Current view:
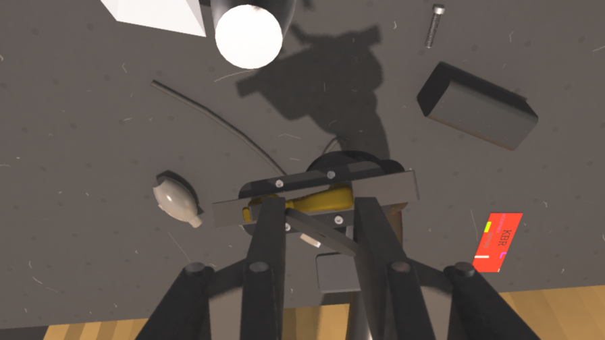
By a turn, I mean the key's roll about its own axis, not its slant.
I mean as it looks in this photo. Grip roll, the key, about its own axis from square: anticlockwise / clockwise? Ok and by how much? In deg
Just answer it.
Clockwise, 28.5°
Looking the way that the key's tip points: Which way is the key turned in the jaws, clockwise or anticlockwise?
Clockwise
